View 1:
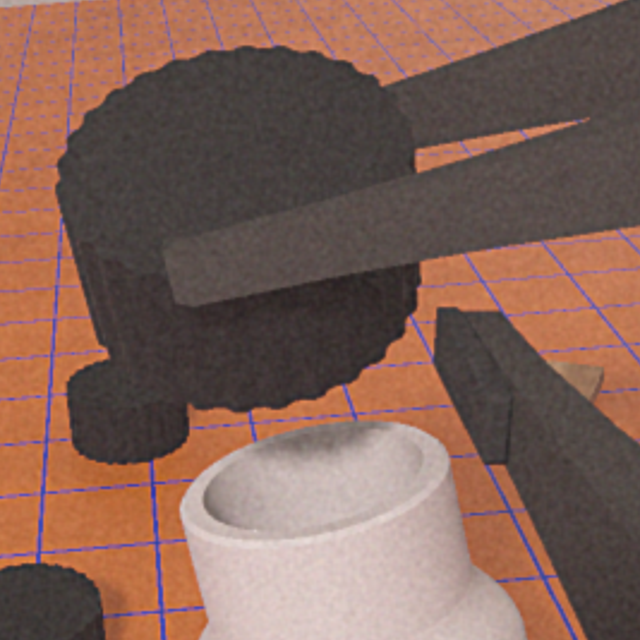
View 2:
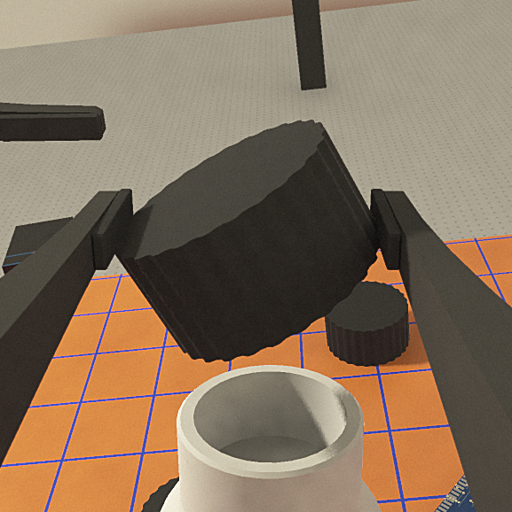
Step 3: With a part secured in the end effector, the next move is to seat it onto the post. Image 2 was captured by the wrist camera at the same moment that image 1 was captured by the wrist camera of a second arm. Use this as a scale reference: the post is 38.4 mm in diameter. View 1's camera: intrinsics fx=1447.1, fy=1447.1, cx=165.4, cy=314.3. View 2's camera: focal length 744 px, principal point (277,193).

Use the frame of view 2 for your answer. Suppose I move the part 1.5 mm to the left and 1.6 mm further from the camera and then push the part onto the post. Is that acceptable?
Not yet. That move goes the wrong way. Tilt the part's tail end 29° to the right and 3° further from the camera, pivoting on its leading end. Move the part 1.5 mm to the left and 1.6 mm nearer to the camera. Then guide it straight on.
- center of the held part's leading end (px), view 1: (253,285)
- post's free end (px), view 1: (311,476)
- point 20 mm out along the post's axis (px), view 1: (280,344)
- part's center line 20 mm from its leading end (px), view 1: (235,174)
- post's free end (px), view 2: (270,412)
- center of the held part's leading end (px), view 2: (277,281)
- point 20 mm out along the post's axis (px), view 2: (270,325)
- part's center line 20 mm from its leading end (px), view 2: (226,198)
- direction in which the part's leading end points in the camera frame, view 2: [0.48, 0.82, 0.31]
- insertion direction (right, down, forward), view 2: [0.00, 0.95, 0.31]
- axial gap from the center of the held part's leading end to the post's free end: 28.7 mm
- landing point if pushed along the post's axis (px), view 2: (277,407)
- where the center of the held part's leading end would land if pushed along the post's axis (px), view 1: (298,474)
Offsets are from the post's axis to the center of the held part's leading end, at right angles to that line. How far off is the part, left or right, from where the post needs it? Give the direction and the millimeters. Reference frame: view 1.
1.7 mm left
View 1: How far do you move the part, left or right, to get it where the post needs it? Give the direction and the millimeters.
1.7 mm right
